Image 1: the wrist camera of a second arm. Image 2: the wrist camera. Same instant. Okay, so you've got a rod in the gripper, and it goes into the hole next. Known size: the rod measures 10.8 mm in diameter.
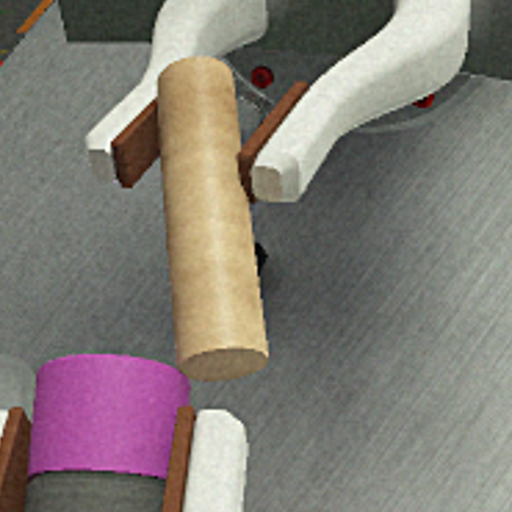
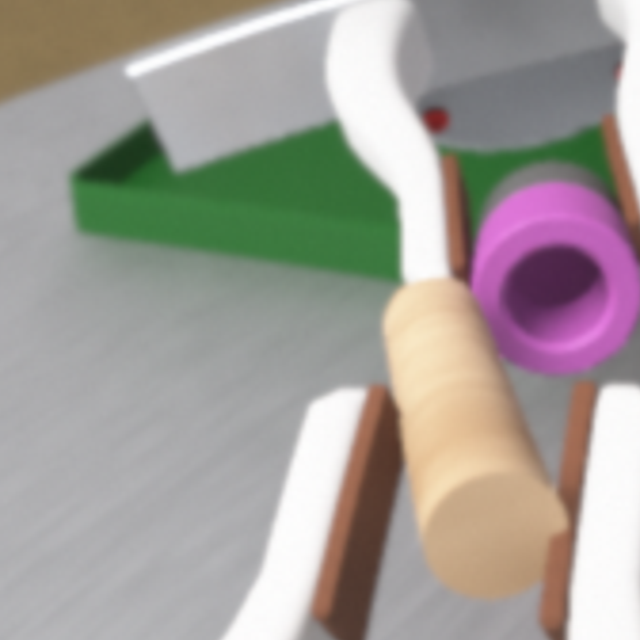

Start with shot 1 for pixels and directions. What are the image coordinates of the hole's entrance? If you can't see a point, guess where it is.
(113, 377)
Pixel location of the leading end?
(223, 365)
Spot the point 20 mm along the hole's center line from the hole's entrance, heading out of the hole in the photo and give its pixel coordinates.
(129, 229)
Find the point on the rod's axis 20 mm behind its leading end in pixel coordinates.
(207, 219)
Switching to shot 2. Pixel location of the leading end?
(434, 324)
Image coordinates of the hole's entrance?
(557, 298)
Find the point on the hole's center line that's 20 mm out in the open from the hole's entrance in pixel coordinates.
(566, 376)
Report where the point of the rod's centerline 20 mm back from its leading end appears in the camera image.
(455, 402)
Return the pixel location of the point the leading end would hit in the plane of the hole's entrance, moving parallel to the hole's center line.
(434, 320)
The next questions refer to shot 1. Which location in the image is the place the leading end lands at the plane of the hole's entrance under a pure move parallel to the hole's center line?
(222, 373)
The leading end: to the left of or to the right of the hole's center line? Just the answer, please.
Right
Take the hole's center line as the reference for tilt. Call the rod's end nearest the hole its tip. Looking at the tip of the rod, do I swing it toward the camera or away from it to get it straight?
Away
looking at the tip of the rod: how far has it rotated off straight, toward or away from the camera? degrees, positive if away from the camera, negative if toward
-4°
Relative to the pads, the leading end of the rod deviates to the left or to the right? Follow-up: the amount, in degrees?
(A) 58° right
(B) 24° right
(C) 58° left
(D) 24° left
B
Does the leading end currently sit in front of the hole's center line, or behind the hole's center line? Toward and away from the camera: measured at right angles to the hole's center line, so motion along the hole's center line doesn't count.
In front
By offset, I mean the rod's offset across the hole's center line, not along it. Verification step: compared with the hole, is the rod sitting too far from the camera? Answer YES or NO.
NO
